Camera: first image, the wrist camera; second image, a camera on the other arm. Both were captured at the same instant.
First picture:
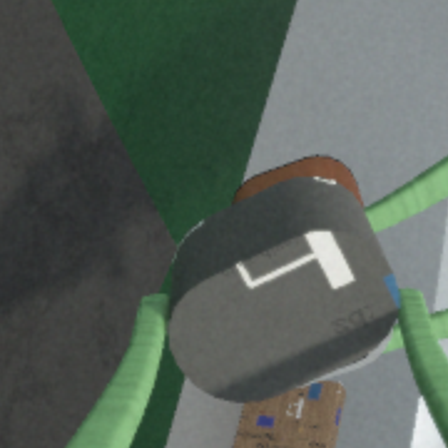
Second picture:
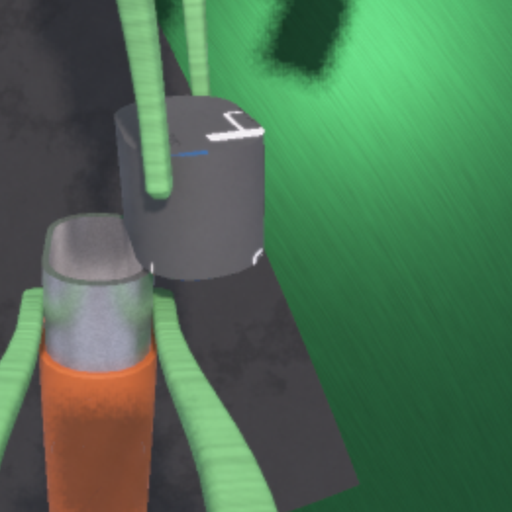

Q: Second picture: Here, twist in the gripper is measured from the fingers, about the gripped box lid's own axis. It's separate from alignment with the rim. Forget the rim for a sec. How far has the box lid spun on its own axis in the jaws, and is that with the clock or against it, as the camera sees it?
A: 25 degrees against the clock

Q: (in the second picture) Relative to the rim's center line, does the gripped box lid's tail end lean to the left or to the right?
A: left

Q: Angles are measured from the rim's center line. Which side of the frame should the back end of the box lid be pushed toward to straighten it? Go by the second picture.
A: Right

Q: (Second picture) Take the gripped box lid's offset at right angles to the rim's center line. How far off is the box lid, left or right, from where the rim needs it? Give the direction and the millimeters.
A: 23 mm right

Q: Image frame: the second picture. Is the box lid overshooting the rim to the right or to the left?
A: right

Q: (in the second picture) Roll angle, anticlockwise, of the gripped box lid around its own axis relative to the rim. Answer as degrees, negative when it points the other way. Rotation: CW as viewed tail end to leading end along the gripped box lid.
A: 6

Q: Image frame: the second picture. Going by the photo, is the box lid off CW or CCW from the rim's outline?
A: It's off 6° CCW.

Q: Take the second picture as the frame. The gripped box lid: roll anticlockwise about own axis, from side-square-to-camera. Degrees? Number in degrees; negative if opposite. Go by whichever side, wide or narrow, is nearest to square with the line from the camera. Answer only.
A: 12

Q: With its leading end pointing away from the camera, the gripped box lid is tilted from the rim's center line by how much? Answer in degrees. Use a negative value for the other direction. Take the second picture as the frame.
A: 3

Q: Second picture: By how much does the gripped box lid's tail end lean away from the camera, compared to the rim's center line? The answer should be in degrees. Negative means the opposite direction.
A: -3
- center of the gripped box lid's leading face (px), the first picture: [272, 255]
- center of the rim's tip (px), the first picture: [306, 334]
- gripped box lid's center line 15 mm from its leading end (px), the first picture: [278, 286]
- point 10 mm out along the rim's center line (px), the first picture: [308, 353]
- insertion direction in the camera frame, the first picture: [-0.02, -0.25, 0.97]
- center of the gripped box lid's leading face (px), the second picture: [190, 233]
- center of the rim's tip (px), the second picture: [98, 245]
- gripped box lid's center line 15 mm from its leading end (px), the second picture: [188, 178]
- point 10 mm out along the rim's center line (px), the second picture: [98, 208]
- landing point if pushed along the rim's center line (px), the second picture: [189, 244]
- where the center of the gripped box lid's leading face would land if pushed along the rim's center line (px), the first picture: [272, 250]

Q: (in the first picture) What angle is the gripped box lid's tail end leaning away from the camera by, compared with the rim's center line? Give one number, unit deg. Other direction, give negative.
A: 5

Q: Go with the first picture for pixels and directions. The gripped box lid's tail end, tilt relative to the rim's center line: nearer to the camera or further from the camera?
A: further

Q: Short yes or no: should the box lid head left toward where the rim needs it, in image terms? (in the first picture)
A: No

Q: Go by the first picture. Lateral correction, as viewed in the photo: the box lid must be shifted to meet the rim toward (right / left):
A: Right
